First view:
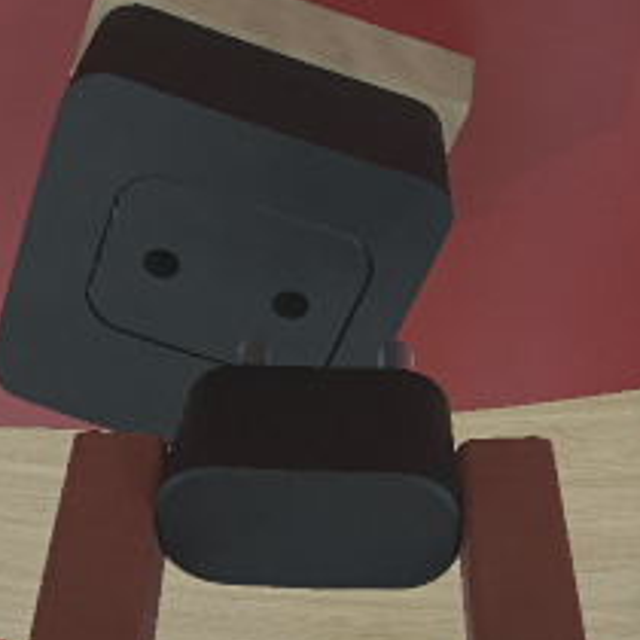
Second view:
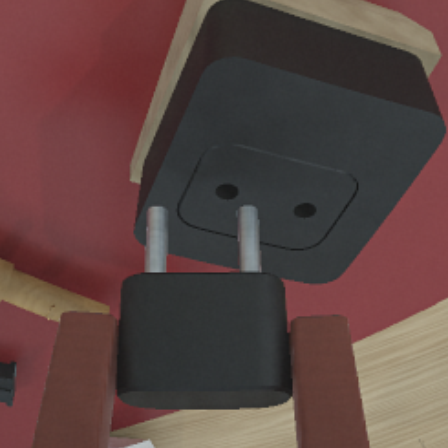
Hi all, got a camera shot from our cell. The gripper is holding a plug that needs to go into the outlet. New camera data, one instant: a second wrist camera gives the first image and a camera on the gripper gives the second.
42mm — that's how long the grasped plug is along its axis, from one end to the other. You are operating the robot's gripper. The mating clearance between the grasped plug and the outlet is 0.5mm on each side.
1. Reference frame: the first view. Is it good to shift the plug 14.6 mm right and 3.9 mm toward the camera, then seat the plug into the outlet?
Not yet. That move goes the wrong way. Swing the plug's rear end 3 degrees right and 12 degrees away from the camera, pivoting on its tip. Roll it 21 degrees clockwise, as seen from its rear end. Shift the plug 14.6 mm left and 3.9 mm toward the camera. Then slide it straight in.
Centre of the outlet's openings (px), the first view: [226, 285]
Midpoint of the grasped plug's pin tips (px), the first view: [326, 350]
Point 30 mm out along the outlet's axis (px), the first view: [202, 433]
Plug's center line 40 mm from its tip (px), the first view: [307, 523]
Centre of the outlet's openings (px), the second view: [266, 201]
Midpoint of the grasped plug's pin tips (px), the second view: [202, 209]
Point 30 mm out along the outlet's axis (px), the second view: [272, 310]
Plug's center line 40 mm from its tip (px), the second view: [204, 389]
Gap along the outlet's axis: 7.4 mm
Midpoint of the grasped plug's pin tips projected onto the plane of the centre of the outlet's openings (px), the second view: [203, 184]
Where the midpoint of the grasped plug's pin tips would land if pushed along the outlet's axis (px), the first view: [327, 317]

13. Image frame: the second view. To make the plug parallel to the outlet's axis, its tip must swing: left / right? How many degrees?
Right, 1 degree
